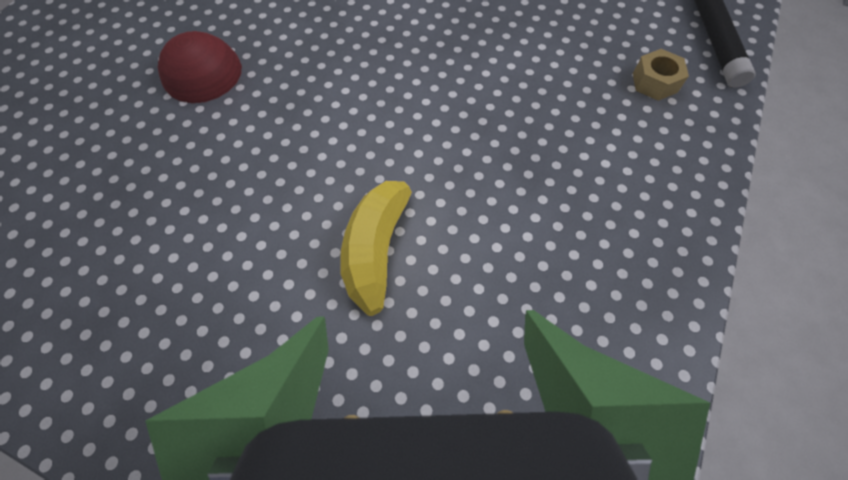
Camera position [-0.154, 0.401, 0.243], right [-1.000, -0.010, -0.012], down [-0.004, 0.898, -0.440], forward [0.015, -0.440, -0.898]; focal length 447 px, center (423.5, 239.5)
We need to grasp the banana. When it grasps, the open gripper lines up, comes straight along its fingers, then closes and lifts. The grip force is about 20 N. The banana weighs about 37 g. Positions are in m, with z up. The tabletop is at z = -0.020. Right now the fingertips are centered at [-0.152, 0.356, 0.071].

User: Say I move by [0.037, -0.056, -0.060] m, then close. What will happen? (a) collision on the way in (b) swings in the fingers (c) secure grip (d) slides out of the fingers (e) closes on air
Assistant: e

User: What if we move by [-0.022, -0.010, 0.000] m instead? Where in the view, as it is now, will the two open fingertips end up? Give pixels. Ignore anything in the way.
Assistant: [384, 308] and [577, 302]

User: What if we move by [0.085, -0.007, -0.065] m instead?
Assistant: [194, 351] and [339, 346]

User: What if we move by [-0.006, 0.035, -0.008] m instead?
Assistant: [336, 432] and [544, 425]

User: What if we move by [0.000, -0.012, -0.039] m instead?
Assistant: [346, 328] and [506, 323]

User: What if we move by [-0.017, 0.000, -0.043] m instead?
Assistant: [380, 356] and [542, 351]

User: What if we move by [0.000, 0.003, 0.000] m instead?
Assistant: [326, 340] and [525, 334]

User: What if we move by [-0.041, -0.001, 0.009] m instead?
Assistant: [433, 324] and [640, 317]
